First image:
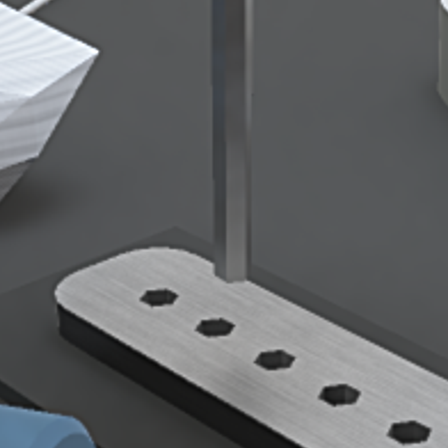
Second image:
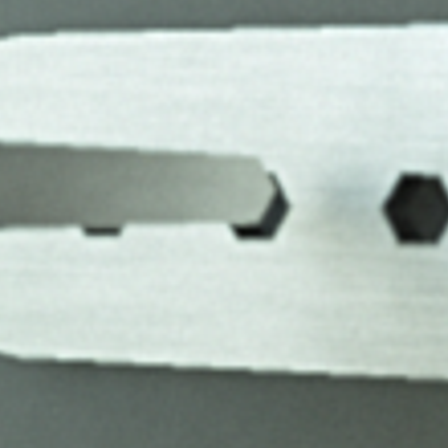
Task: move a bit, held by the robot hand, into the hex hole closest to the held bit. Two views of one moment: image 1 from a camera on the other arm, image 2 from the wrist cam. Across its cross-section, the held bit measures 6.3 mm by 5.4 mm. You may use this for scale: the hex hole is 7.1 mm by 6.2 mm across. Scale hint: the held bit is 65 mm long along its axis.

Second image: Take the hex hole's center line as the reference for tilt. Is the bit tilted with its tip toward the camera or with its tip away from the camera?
It's tilted 3.5° with its tip away from the camera.
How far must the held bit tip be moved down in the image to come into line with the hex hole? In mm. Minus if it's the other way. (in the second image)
1
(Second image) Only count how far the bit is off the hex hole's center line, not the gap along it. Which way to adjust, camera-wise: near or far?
Far.
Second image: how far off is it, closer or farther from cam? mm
closer, 4 mm
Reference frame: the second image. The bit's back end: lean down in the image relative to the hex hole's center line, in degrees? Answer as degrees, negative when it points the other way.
1.1
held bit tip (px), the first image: (233, 275)
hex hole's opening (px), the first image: (215, 327)
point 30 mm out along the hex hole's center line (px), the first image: (208, 164)
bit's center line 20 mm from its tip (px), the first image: (232, 167)
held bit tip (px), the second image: (241, 188)
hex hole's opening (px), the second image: (255, 206)
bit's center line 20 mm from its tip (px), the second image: (138, 187)
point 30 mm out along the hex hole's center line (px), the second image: (84, 199)
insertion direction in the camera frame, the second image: [0.39, -0.01, 0.92]
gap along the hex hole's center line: 11 mm
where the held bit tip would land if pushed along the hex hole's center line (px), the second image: (293, 191)
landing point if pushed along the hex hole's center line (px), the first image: (234, 332)
